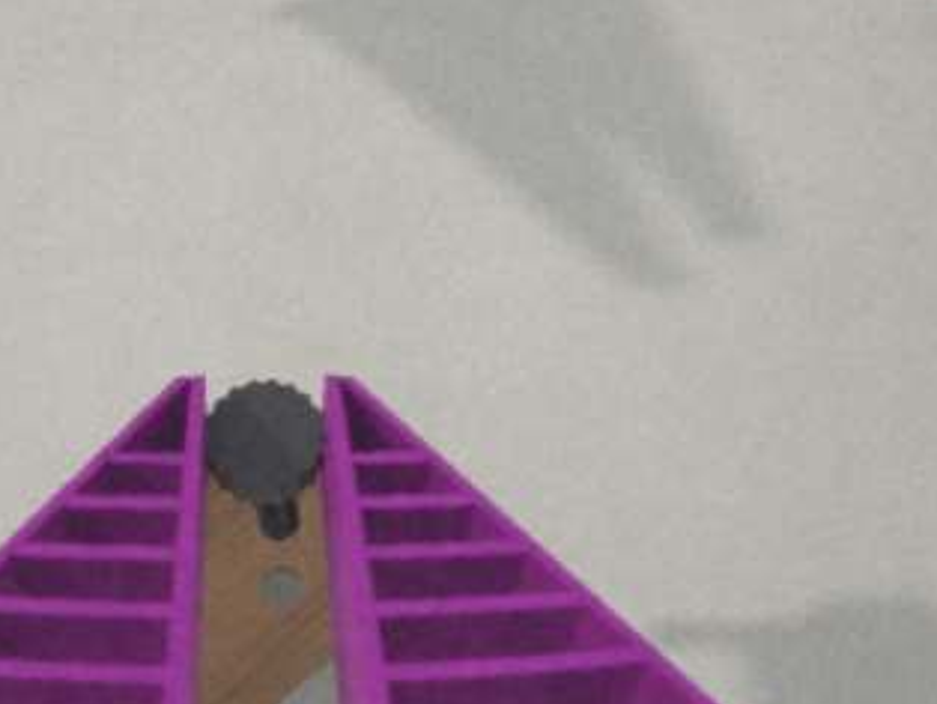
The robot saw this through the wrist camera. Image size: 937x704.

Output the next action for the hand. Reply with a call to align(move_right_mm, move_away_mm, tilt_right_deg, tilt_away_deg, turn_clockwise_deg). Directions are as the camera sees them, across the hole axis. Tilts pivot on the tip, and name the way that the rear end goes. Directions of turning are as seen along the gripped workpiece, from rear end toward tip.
align(1.4, 1.8, 5, 4, 0)
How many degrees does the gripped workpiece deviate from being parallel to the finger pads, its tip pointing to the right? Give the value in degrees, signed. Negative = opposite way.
5
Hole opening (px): x=282, y=587
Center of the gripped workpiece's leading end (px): x=279, y=522
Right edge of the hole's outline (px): x=304, y=589
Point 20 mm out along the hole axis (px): x=287, y=541
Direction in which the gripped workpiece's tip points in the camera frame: [0.09, 0.57, 0.81]
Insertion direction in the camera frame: [0.00, 0.63, 0.78]
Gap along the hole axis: 31 mm
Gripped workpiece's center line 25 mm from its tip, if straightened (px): x=285, y=436
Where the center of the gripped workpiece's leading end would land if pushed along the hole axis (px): x=273, y=596
